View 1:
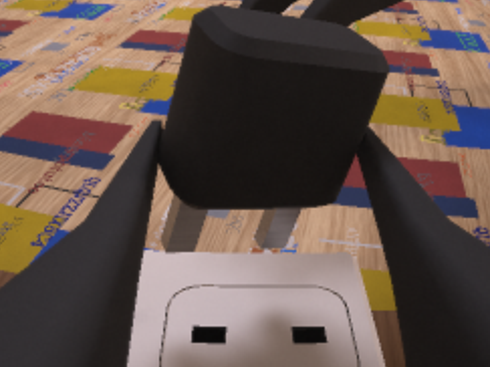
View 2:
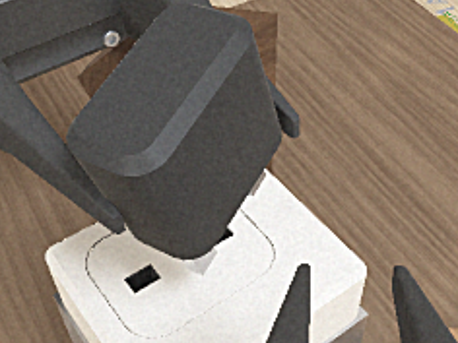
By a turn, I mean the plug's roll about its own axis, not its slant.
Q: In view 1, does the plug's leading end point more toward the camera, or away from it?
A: away
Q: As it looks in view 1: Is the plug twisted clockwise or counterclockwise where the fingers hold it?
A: counterclockwise
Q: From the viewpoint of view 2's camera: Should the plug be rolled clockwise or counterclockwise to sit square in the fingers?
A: clockwise
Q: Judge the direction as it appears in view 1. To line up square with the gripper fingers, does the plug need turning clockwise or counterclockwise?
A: clockwise
